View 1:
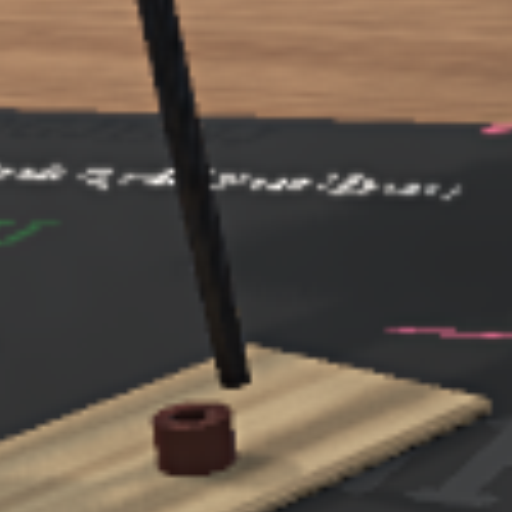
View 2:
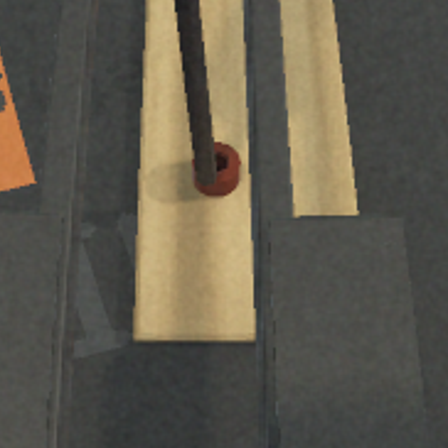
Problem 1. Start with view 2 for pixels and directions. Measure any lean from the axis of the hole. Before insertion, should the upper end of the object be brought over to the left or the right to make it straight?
right
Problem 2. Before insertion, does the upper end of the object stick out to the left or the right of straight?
left
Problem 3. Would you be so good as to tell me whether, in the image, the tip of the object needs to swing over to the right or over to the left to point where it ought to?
It needs to swing 5° over to the left.
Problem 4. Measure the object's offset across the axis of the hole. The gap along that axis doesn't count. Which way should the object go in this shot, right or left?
It should go right.
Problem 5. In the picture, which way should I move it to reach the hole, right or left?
right
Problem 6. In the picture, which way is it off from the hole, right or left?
left
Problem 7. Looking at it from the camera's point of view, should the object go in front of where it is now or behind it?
behind
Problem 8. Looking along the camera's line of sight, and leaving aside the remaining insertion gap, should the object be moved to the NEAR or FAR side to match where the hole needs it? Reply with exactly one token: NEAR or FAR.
FAR
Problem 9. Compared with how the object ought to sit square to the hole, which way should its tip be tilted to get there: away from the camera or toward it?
Away from the camera
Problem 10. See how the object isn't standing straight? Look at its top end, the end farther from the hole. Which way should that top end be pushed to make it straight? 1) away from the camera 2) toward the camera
2
